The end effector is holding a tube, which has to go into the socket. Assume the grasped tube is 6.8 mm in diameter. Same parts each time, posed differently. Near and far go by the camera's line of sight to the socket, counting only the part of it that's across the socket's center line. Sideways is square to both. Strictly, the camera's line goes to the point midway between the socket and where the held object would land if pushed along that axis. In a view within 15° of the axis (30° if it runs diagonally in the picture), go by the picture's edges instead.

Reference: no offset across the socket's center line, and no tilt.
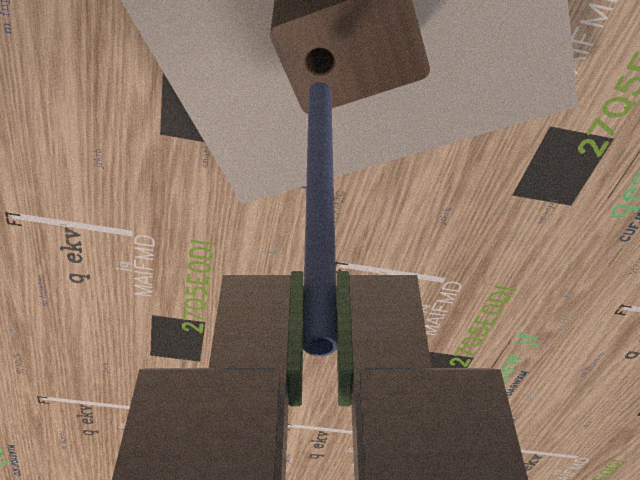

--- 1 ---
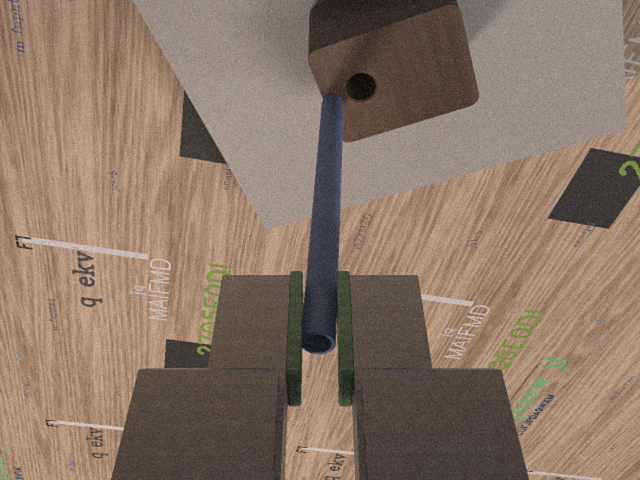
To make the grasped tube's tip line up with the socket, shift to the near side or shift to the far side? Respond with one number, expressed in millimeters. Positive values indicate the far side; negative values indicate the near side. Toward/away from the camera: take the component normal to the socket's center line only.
-4.9
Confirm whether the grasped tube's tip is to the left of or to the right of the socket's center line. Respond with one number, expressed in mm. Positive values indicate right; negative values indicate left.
-8.7
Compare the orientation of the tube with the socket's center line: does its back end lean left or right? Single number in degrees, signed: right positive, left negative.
-2
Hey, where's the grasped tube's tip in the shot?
(332, 104)

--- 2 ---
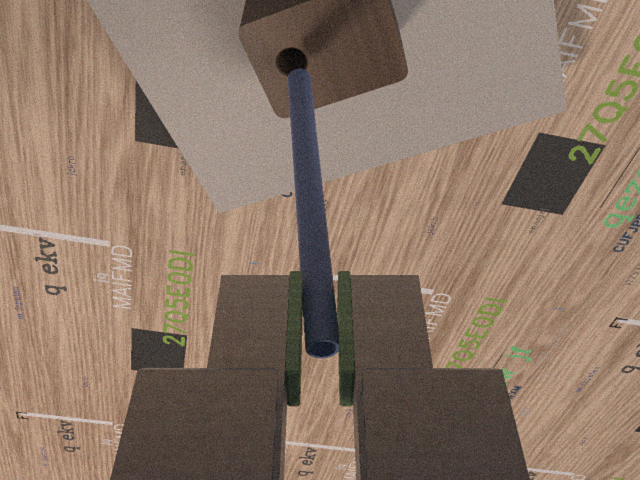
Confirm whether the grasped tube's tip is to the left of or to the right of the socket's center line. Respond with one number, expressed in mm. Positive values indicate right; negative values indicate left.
2.4
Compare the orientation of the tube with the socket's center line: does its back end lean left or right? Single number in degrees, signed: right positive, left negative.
4
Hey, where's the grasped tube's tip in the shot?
(299, 78)

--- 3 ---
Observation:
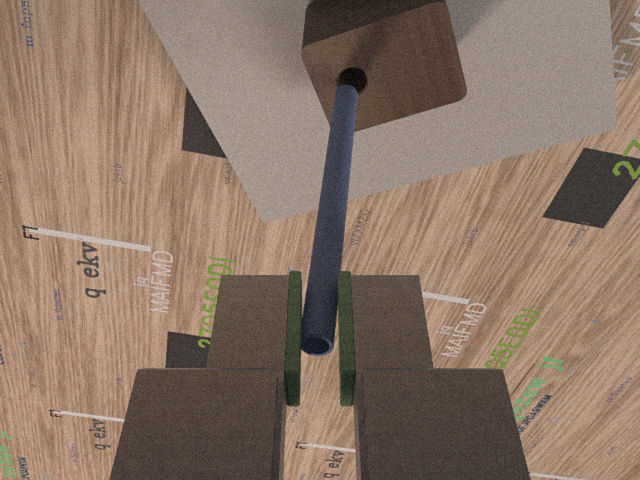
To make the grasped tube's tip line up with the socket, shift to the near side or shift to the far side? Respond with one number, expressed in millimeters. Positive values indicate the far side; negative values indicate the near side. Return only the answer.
0.0
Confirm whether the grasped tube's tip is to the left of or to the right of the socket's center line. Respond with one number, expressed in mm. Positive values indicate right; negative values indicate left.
-1.9
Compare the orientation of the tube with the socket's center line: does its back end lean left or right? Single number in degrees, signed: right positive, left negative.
-4
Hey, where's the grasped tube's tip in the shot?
(346, 94)

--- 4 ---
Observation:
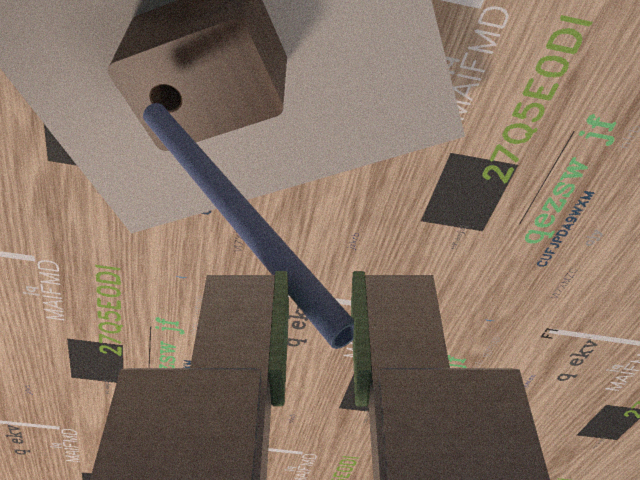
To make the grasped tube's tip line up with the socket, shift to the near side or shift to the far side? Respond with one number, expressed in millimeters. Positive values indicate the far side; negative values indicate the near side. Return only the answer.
3.8
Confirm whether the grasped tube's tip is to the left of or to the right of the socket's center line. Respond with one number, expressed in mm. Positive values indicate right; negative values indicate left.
-1.6
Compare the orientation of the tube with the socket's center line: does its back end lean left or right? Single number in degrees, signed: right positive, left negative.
30
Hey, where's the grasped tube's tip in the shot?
(154, 114)

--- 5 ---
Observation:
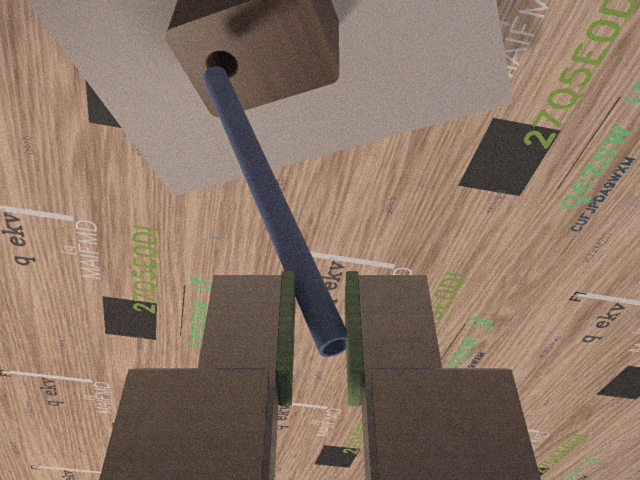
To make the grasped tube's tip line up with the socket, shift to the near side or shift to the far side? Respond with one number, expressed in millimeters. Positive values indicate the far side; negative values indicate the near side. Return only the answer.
4.5
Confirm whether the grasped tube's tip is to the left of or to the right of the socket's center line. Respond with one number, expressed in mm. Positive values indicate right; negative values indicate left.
-1.2
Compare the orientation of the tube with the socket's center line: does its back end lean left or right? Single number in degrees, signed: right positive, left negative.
21
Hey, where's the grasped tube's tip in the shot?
(215, 77)

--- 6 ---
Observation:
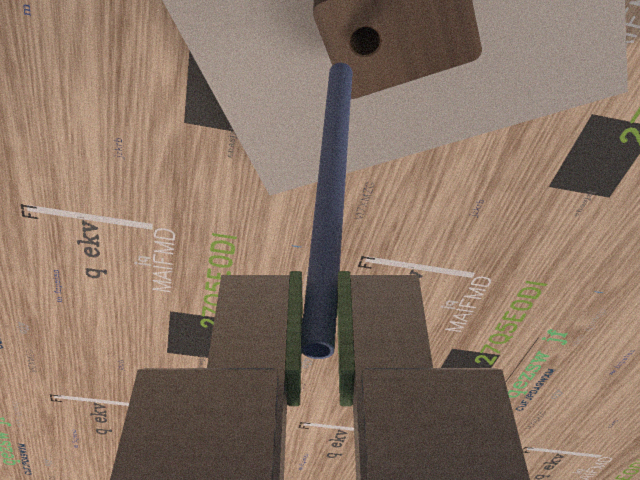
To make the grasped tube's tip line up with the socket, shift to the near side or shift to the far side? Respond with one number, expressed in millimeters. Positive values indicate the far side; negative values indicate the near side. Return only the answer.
-2.6
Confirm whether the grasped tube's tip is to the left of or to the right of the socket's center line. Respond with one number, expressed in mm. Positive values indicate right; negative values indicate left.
-7.9
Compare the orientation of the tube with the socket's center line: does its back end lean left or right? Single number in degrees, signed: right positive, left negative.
-5
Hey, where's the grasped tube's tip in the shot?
(340, 72)

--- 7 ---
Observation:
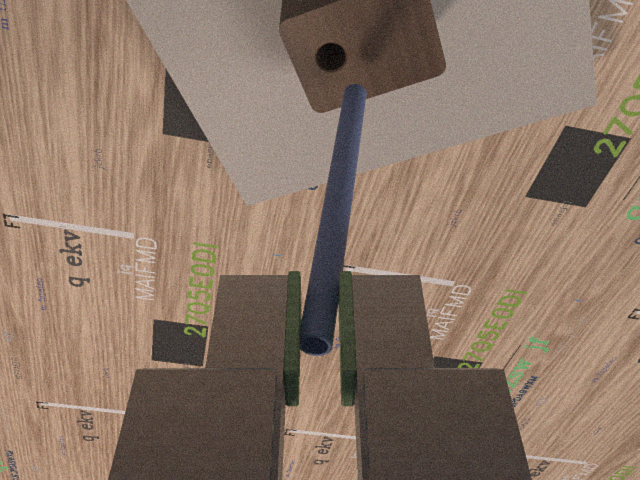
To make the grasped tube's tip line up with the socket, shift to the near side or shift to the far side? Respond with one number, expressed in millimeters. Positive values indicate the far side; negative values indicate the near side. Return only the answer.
-6.0
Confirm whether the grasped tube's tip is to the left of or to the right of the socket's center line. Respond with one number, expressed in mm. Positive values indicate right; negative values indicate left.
6.7
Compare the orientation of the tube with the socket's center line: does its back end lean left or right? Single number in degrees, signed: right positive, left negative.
-7
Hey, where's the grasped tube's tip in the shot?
(355, 93)
